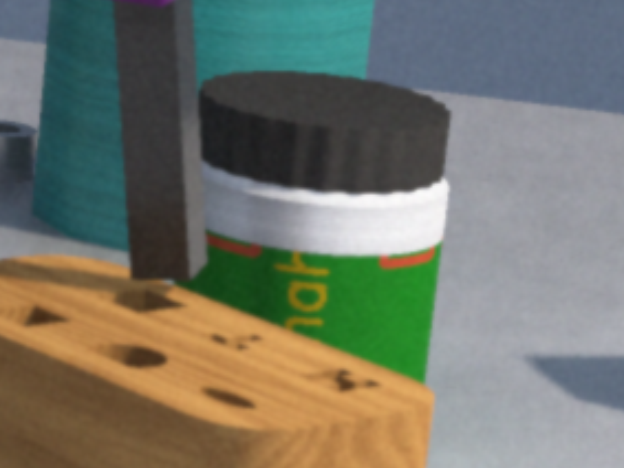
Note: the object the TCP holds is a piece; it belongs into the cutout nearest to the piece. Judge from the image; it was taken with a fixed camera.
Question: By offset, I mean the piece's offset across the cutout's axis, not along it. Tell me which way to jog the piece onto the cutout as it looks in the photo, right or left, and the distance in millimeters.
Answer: Left, 4.0 millimeters

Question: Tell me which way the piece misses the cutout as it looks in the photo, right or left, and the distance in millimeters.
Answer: Right, 4.0 millimeters

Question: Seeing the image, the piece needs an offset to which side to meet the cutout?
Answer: The left

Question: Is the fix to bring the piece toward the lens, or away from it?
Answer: Toward the lens, 7.0 mm.

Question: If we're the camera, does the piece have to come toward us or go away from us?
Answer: toward us

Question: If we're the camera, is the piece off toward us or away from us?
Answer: away from us

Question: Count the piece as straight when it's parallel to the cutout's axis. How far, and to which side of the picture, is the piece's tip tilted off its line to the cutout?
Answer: 8.8° to the right

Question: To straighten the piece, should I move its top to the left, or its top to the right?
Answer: Top to the right

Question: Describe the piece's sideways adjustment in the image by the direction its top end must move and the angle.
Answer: Right, 8.8°
